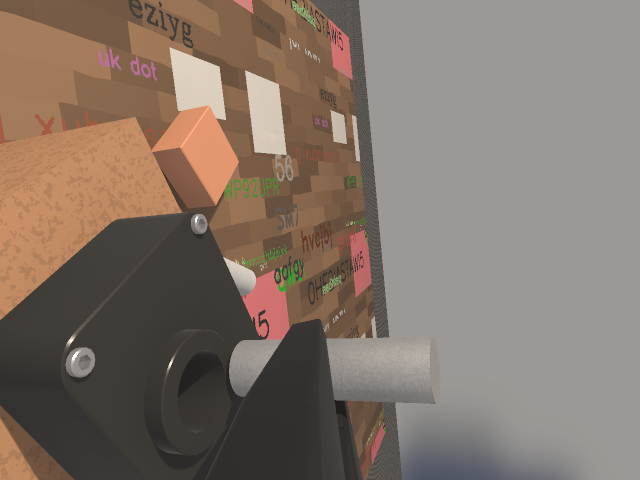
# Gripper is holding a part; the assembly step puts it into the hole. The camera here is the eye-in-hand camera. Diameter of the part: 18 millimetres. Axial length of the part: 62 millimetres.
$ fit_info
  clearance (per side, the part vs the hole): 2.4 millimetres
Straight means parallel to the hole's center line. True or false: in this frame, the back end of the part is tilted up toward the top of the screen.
True
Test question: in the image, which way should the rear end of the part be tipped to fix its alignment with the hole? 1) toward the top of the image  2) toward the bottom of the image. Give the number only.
2
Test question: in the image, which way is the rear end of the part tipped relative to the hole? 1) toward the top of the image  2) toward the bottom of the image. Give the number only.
1
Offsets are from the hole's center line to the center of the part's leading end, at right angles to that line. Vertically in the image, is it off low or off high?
High
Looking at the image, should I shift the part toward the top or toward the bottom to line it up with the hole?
Shift it toward the bottom of the image.
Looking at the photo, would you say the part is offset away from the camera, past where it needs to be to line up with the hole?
Yes
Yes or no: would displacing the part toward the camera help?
Yes
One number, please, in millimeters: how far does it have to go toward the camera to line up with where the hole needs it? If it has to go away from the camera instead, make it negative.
+18.4 mm
